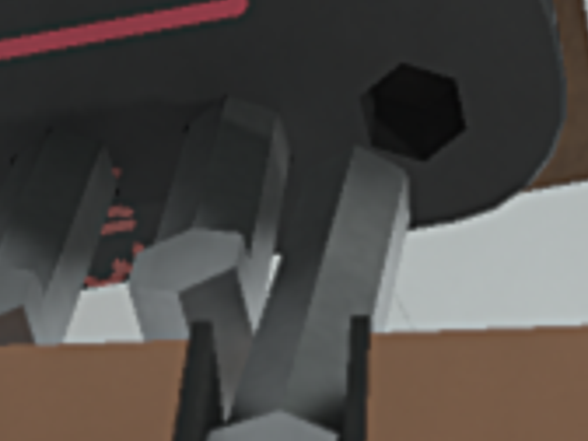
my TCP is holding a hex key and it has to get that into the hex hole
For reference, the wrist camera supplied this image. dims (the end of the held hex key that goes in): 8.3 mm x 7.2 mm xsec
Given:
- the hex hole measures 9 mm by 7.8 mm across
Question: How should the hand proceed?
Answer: Swing the hex key's rear end 6 degrees to the right and 4 degrees nearer to the camera, pivoting on its tip. Roll it 9 degrees anticlockwise, as seen from its rear end. Move the hex key 3.7 mm to the right and 0.9 mm nearer to the camera. Then push it straight in.
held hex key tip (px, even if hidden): (359, 190)
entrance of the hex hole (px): (413, 113)
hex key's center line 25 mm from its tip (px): (302, 406)
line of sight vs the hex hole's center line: 26 degrees
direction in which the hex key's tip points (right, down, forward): [0.06, -0.41, 0.91]
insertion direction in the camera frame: [-0.04, -0.36, 0.93]
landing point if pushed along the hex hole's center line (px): (365, 121)
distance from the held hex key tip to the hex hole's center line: 3.8 mm
